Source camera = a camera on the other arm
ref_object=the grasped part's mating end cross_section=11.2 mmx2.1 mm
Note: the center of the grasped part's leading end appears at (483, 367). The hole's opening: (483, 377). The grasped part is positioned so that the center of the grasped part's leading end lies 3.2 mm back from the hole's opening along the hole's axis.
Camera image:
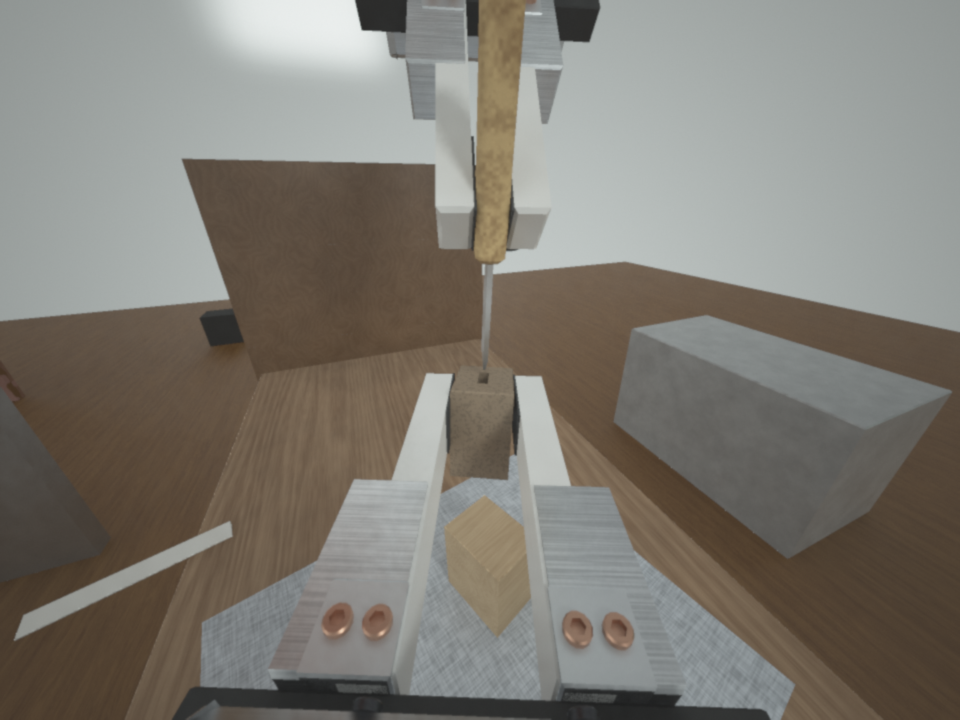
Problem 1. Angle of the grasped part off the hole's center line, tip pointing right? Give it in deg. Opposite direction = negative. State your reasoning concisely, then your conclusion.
Tip at (483, 367)
50 mm back along its center line: (488, 265)
If it were straight, that would be at (487, 256)
The difference has a component of 1.3 px right
At about 2.49 px/mm, that's 1.3 / 2.49 = 0.5 mm
Its tail end leans asin(0.5 / 50) = 1° that way, so its tip points left
=> -1
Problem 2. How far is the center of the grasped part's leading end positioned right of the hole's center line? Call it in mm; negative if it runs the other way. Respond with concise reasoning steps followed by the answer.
Tip at (483, 367), hole at (483, 377)
Gap along the axis ≈ 3.2 mm
Pushed straight in, it lands at (483, 373)
Its miss has a component of 0.1 px right
Scale that way ≈ 2.14 px/mm
Offset = 0.1 / 2.14 = 0.0 mm
=> 0.0
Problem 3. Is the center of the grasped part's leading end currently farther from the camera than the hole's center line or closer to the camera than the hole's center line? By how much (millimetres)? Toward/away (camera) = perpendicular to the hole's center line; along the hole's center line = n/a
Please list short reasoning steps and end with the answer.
Tip at (483, 367), hole at (483, 377)
Gap along the axis ≈ 3.2 mm
Pushed straight in, it lands at (483, 373)
Its miss has a component of 4.1 px farther from the camera
Scale that way ≈ 0.78 px/mm
Offset = 4.1 / 0.78 = 5.3 mm
=> 5.3 mm farther
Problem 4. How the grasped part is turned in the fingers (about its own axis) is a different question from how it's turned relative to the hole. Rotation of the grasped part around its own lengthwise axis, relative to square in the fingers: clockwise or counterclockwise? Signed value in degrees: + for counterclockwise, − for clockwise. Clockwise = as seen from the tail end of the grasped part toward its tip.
0
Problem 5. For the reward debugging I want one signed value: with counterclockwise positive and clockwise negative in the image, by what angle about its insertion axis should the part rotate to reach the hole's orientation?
-9°
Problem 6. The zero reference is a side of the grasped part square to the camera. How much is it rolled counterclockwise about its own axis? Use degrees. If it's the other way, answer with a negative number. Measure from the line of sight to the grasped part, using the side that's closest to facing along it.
6
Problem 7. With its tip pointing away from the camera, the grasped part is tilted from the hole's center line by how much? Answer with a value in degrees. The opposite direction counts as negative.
20
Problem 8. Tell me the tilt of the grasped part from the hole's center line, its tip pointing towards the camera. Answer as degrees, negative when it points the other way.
-20
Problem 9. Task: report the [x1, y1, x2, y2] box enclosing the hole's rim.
[477, 372, 489, 383]
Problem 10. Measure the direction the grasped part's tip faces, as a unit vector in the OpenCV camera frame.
[-0.03, 0.79, 0.62]
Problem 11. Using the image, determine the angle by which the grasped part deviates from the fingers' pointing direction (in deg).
55
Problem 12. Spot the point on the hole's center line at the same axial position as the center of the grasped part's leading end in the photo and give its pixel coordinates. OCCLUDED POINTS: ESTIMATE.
(483, 371)
